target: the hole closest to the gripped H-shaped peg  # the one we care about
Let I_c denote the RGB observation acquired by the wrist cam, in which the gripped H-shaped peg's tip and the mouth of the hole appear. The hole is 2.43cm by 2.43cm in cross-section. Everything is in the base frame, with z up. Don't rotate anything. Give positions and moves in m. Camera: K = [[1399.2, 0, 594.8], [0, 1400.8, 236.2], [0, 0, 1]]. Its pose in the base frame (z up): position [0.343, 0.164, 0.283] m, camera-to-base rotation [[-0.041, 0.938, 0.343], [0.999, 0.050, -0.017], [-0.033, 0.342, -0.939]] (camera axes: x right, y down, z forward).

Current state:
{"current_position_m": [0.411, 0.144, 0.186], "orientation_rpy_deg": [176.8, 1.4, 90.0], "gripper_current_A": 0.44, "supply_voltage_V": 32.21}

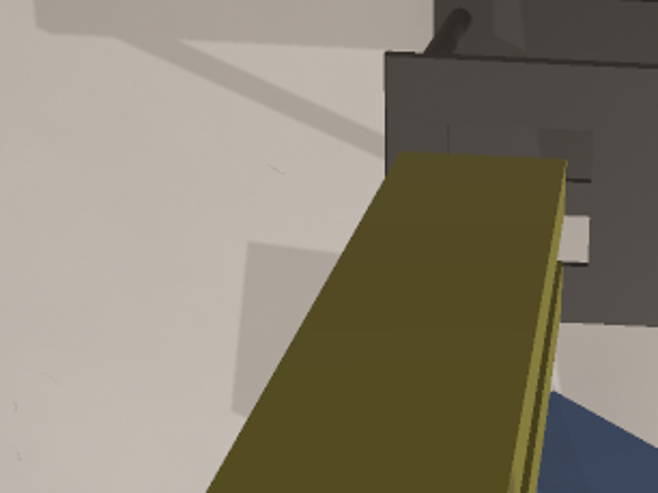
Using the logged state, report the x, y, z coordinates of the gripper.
[0.411, 0.144, 0.186]
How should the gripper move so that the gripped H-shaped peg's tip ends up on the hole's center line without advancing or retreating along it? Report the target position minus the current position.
[0.007, 0.002, 0.000]
